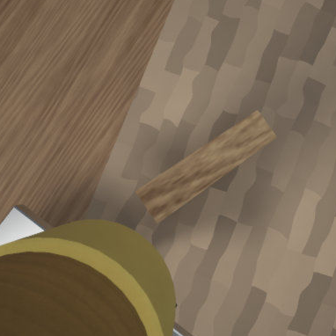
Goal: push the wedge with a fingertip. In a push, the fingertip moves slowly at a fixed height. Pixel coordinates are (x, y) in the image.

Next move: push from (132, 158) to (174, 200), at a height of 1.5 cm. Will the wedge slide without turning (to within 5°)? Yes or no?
No
